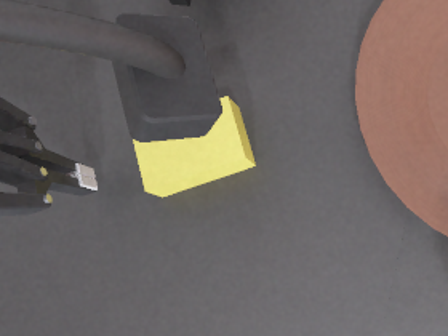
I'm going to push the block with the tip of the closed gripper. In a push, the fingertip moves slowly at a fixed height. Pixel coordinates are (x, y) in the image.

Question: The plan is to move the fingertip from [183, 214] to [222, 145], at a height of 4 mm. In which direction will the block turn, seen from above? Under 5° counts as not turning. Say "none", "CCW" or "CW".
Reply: CCW
